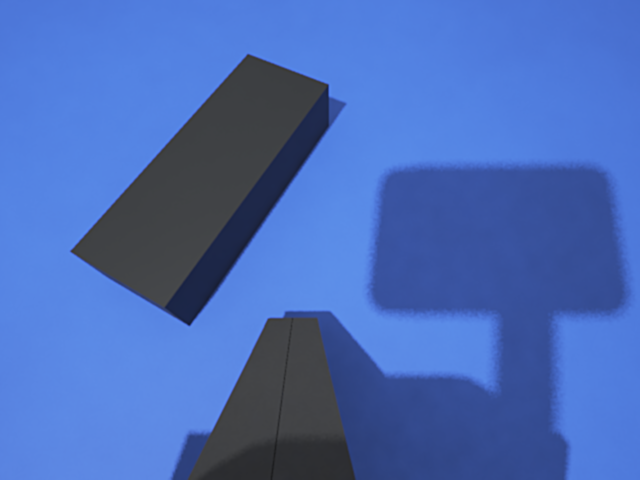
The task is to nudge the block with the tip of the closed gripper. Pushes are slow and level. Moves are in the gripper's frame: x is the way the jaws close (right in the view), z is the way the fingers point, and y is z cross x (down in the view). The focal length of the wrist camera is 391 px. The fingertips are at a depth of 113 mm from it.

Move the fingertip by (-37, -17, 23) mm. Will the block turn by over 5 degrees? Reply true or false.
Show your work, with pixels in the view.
The push goes from (293, 325) to (182, 238).
In the view, it goes mostly left.
The center of mass is at (221, 178). Projected to the push's height, it's at (223, 183).
The push's line passes below the center of mass.
Pushing left, below the center of mass, turns it clockwise.
Answer: true
